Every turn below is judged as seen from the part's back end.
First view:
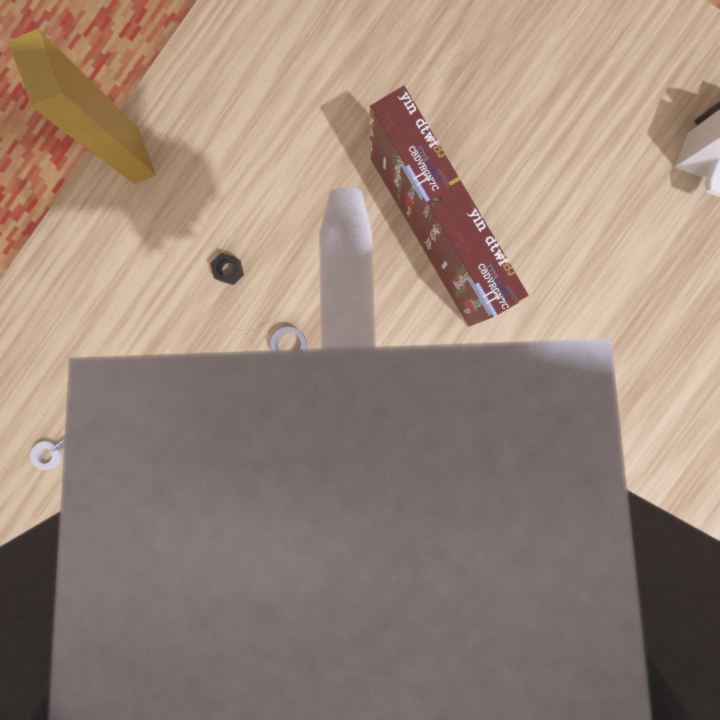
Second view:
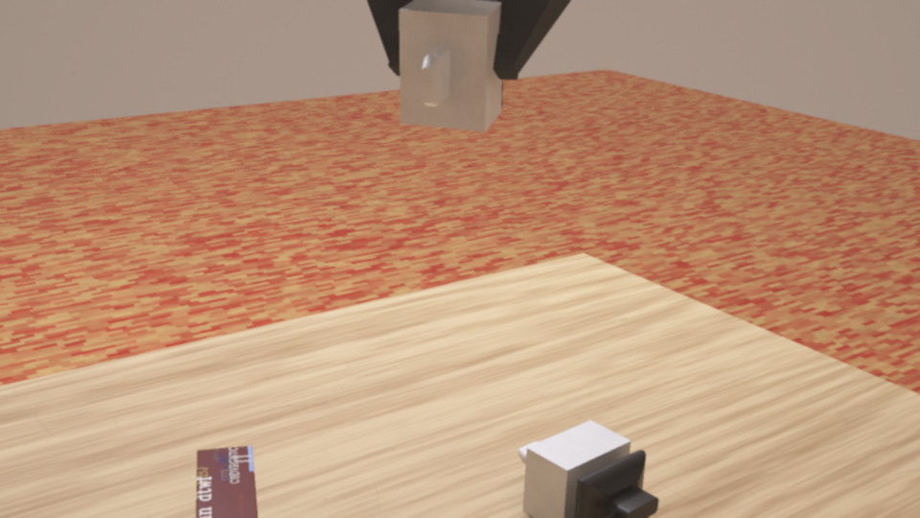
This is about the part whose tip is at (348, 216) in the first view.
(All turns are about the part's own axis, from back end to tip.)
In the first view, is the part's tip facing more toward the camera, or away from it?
away
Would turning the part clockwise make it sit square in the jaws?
yes
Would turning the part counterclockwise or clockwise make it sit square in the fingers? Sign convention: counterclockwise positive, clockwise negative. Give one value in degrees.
-3
